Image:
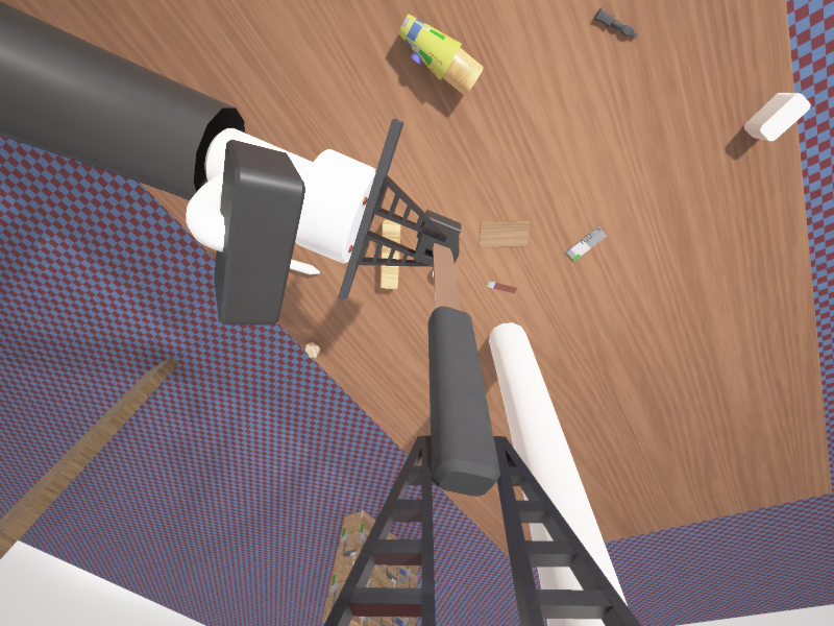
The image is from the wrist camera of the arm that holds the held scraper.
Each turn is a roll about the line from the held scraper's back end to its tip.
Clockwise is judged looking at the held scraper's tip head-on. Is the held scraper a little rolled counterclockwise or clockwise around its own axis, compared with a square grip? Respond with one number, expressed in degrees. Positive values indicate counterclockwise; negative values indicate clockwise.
20
